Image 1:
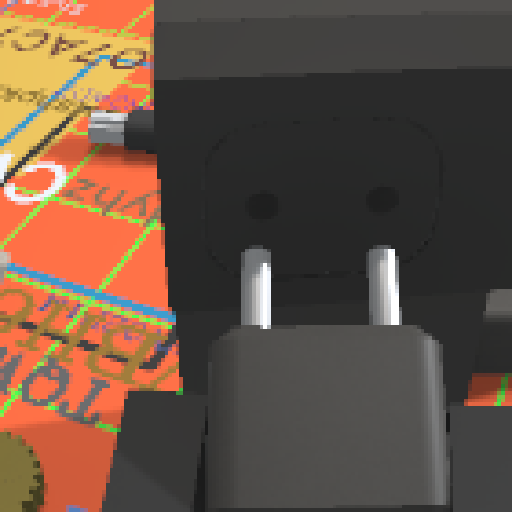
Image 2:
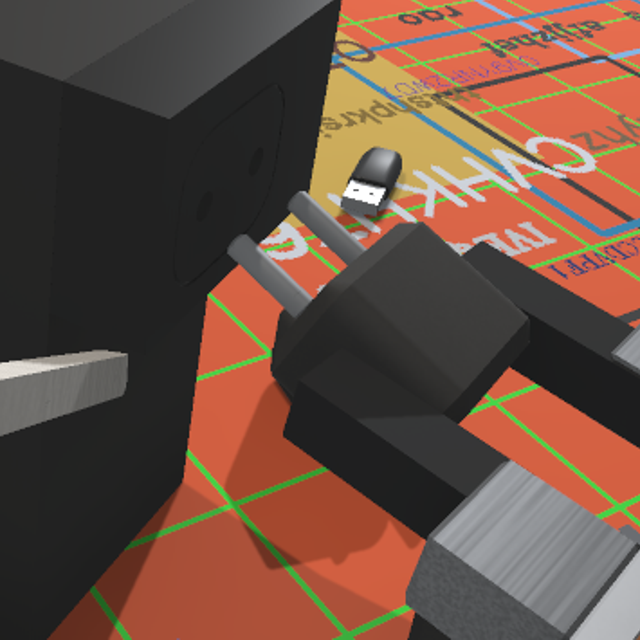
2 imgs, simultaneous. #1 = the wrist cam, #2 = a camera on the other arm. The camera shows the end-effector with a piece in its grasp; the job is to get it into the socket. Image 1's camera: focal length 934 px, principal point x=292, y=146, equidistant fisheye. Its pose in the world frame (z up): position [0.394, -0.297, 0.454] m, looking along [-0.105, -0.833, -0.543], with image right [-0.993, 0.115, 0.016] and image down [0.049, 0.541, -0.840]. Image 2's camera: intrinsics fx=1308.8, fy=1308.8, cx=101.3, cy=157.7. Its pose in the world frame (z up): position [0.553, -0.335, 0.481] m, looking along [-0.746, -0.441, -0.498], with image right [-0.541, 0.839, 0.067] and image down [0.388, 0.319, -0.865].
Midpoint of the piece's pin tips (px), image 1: x=319, y=251
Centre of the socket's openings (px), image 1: x=323, y=203
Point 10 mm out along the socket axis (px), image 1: x=332, y=242
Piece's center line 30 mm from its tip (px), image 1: x=324, y=442
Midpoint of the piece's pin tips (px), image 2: x=265, y=219
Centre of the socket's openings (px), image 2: x=231, y=183
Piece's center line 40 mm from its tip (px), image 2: x=443, y=388
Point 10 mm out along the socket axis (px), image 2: x=283, y=202
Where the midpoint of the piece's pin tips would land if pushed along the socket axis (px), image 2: x=224, y=203
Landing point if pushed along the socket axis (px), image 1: x=312, y=220
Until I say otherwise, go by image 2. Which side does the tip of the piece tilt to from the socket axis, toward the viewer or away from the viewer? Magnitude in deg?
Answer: Toward, 9.2 degrees
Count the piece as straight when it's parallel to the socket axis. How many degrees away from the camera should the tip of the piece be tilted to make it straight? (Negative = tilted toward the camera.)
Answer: 9.2°
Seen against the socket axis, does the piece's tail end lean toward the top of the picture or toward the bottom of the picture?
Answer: Down
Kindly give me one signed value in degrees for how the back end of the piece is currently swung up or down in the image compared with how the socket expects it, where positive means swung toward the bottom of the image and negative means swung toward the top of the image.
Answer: +22.7°
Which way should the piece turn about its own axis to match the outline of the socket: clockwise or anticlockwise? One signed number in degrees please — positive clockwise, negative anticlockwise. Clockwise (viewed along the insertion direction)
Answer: 1.1
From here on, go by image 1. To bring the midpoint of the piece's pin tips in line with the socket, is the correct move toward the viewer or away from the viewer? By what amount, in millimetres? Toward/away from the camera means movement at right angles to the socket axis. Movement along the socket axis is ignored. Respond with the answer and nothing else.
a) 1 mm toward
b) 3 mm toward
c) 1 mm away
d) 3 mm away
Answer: b
